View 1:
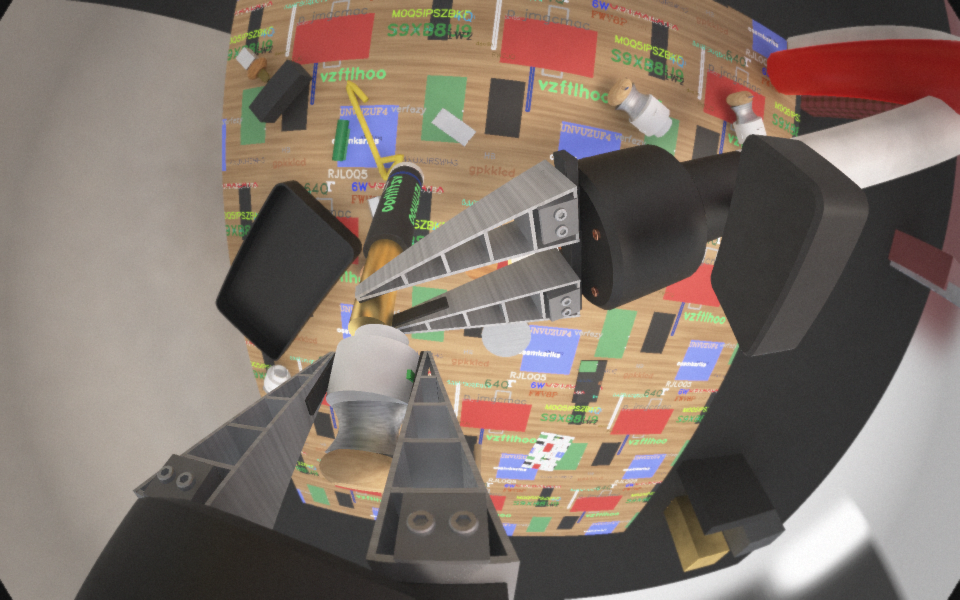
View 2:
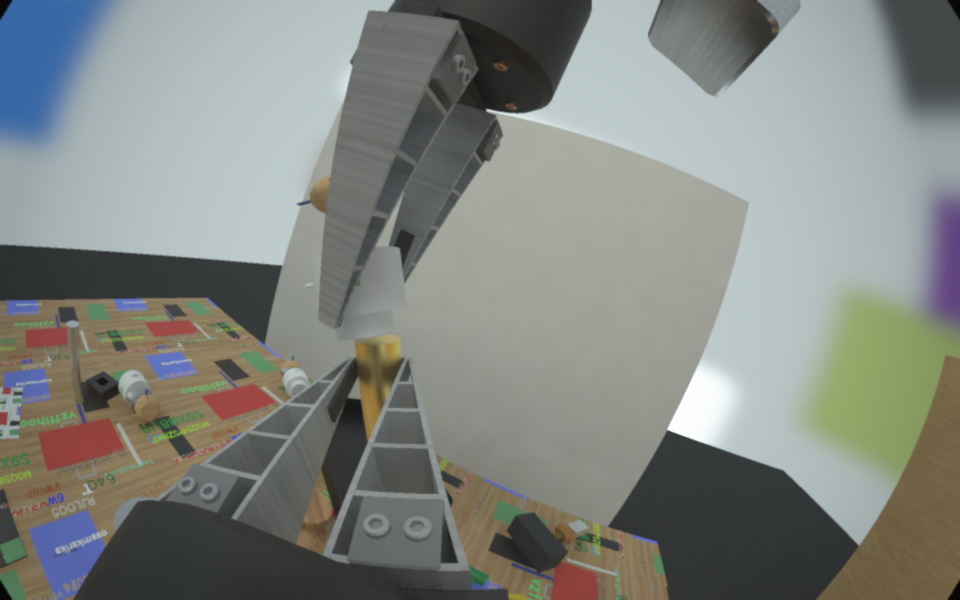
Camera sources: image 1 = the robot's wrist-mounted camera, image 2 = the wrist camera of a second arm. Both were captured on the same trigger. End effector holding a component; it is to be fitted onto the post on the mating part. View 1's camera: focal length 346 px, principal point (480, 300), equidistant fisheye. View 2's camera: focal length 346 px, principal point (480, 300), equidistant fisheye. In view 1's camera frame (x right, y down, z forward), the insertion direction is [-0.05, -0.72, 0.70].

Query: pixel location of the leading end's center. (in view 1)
(381, 338)
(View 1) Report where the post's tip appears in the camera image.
(369, 331)
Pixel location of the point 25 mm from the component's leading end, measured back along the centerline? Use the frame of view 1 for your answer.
(373, 390)
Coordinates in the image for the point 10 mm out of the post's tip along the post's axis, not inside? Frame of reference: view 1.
(365, 349)
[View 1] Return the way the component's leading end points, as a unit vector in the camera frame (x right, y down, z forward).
[0.00, -0.80, 0.60]
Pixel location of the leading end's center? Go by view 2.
(366, 335)
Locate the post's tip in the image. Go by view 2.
(377, 339)
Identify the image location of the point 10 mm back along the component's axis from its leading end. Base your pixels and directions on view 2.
(362, 310)
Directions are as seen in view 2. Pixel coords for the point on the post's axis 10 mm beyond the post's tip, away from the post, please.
(375, 316)
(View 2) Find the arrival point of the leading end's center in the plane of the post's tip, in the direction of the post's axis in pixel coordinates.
(367, 342)
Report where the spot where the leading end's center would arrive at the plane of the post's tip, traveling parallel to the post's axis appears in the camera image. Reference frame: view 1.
(382, 332)
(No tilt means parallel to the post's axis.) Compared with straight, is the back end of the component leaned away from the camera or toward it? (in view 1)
Away from the camera
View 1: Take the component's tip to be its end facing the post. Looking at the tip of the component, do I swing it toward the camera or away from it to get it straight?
Away
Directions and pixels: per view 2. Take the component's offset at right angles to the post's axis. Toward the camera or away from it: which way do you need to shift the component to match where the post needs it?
Away
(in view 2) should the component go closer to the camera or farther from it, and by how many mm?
farther from the camera, 4.7 mm
